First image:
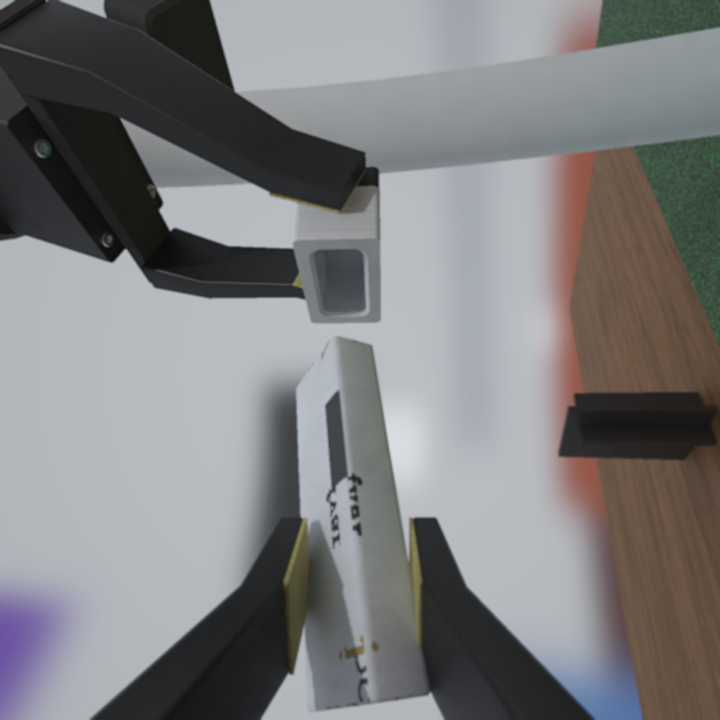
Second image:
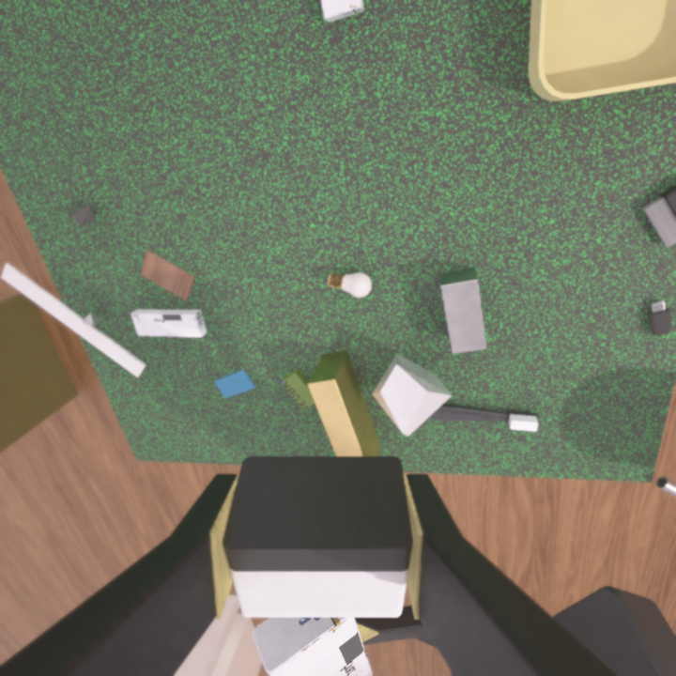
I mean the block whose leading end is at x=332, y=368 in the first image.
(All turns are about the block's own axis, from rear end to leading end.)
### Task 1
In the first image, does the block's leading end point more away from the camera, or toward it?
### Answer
Away
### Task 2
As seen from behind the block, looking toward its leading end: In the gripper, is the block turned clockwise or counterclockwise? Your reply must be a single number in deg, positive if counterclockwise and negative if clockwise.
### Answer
-30
